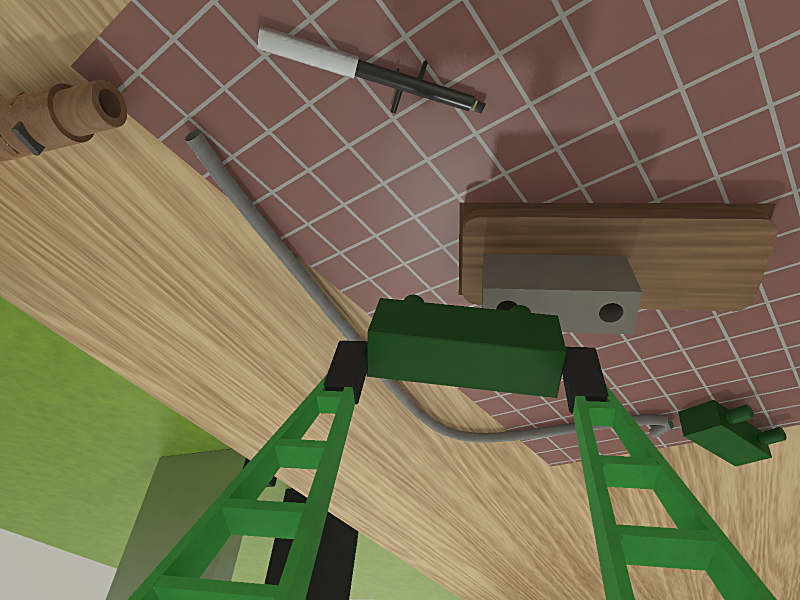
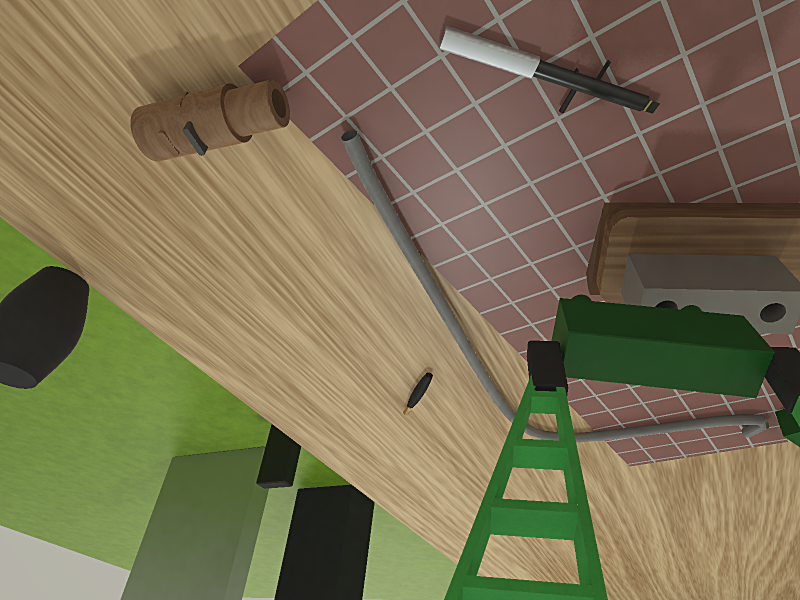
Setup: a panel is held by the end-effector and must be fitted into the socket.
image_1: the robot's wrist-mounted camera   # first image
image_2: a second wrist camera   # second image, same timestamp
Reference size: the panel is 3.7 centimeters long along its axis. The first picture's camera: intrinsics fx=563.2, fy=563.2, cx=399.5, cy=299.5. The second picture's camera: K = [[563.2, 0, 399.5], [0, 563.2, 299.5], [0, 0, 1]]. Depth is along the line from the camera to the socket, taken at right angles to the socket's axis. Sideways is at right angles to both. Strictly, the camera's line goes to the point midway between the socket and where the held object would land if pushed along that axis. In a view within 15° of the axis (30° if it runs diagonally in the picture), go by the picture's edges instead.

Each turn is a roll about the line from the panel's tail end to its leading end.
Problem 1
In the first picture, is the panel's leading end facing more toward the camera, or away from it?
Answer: Away

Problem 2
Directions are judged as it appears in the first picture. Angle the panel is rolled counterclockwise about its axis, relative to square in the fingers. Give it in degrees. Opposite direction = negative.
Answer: -5.0

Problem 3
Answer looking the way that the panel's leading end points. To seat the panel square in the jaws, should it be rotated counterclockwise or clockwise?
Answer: Counterclockwise

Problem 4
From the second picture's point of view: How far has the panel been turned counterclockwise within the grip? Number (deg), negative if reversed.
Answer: -5.0
